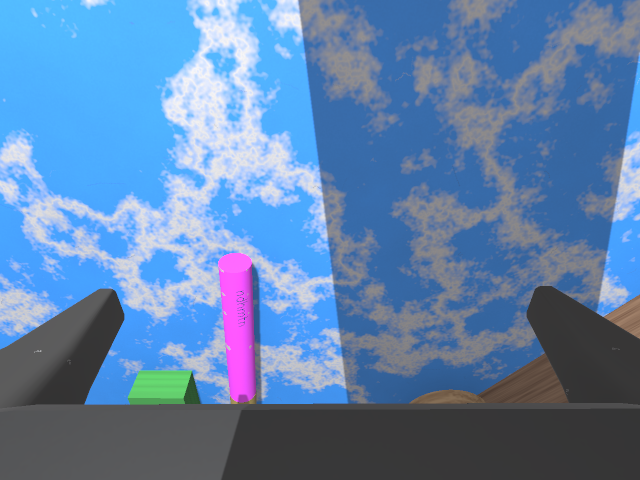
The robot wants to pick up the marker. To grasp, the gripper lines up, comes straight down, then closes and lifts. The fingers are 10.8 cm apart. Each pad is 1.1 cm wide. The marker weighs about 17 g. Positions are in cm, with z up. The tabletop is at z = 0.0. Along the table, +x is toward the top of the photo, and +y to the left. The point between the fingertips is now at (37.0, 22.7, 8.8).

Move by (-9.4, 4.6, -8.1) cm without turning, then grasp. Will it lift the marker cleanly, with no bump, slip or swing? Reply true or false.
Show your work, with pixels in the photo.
Open fingertips: (139, 327) and (336, 326)
Their height above the table: 0.7 cm
Way in: clear.
The fingers overlap it by 0.9 cm from their tips.
Width at the pads: 1.6 cm
Once gripped, the pads press on it head-on.
Weight: about 17 g
Center of mass: (241, 359), 2.5 cm horizontally from the middle of where it's gripped
The pads can hold that.
Answer: true
